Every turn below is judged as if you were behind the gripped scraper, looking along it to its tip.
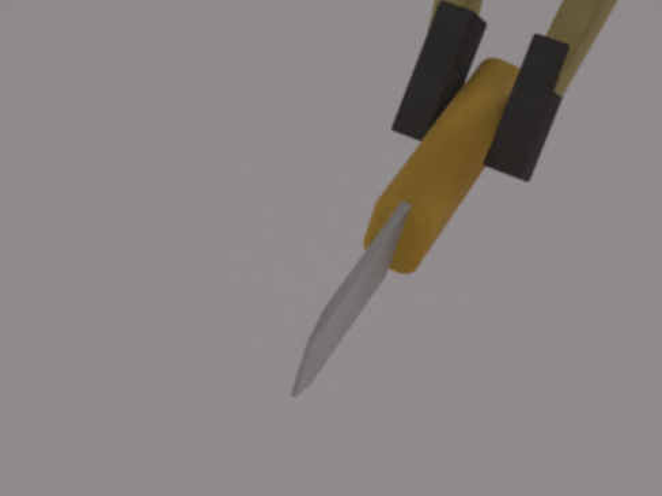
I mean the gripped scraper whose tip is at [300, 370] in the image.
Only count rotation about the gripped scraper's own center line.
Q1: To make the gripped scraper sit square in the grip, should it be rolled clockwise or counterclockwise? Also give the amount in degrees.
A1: 8 degrees clockwise

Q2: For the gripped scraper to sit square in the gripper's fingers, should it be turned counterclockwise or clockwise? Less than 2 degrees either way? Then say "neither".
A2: Clockwise
